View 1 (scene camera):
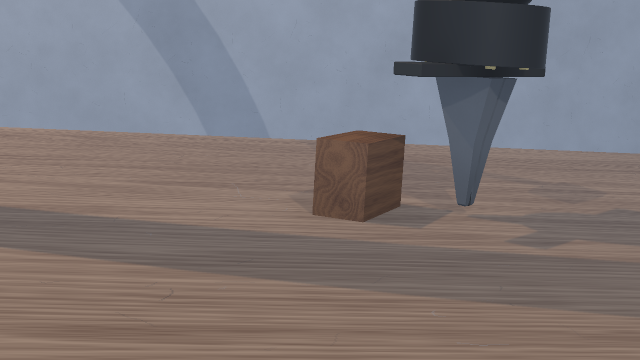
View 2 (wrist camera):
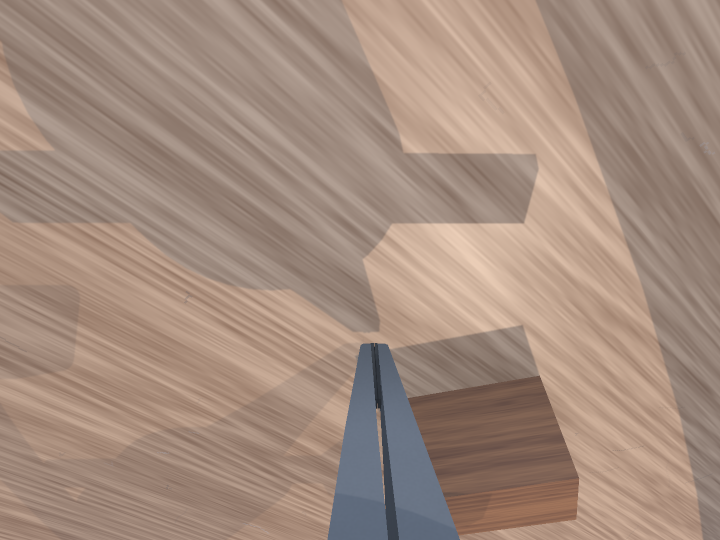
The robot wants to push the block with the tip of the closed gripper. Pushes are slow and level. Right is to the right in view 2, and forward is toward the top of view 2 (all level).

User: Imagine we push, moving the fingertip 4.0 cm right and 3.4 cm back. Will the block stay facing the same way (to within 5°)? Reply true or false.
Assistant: false

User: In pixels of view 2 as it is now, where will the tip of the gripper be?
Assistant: [485, 411]

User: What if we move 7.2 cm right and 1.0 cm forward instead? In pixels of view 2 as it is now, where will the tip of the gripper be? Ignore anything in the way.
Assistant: [615, 318]

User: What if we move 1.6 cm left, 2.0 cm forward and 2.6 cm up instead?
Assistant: [314, 372]

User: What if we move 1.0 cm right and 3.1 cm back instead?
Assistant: [401, 407]
